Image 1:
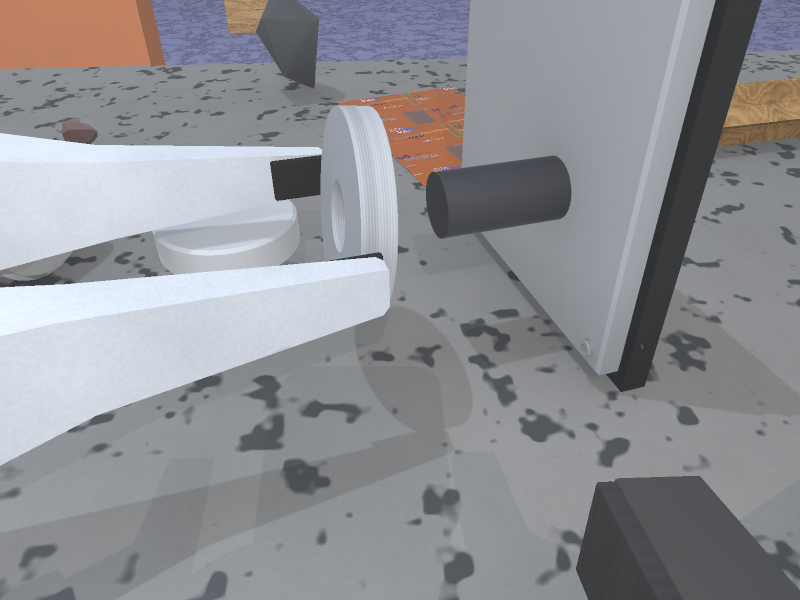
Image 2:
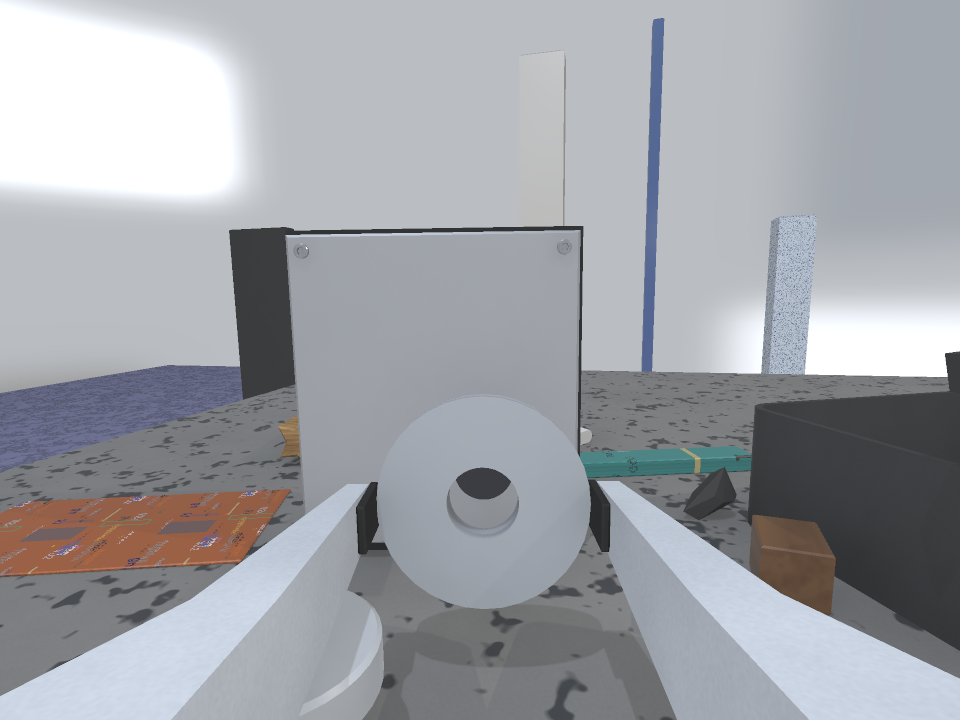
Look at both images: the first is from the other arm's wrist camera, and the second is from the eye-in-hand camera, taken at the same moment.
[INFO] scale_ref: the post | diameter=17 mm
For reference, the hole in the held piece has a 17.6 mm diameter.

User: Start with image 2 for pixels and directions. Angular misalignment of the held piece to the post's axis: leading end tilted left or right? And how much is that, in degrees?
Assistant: 2 degrees right

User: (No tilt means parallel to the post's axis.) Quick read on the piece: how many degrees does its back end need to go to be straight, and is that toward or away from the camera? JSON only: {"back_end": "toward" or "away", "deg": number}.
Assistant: {"back_end": "away", "deg": 6}

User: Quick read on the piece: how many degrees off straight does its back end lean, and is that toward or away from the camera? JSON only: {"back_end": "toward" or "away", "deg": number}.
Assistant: {"back_end": "toward", "deg": 6}
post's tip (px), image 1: [436, 205]
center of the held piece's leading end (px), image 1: [370, 215]
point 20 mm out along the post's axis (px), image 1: [360, 217]
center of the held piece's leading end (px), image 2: [483, 494]
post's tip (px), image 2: [483, 471]
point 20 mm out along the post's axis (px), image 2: [484, 498]
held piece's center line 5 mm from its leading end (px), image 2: [483, 500]
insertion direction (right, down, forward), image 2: [0.01, -0.15, 0.99]
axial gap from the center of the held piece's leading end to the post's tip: 17.5 mm
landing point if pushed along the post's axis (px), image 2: [483, 471]
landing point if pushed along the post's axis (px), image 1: [436, 205]

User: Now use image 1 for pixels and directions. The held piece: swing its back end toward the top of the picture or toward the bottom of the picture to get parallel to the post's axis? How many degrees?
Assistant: 7 degrees down
